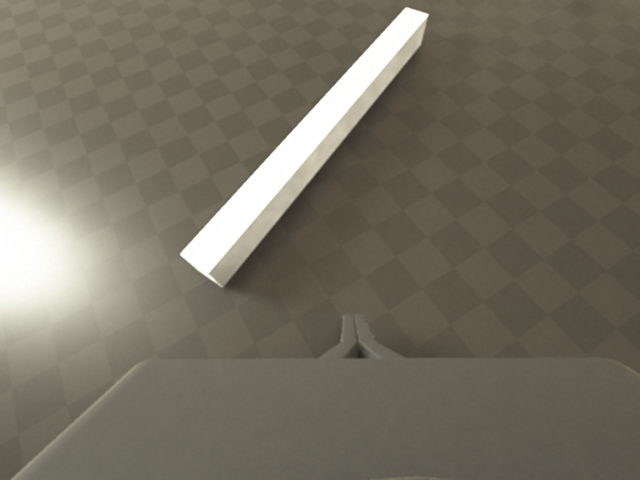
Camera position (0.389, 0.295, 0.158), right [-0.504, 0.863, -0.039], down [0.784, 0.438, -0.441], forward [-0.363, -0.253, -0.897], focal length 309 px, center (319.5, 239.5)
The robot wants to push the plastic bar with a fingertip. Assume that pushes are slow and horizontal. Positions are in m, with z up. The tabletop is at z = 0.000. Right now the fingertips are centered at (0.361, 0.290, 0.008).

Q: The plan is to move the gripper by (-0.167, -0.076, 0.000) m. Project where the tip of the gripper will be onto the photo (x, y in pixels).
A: (367, 73)

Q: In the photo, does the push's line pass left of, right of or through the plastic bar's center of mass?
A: Right of it

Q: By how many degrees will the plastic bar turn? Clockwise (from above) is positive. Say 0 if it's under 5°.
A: -9
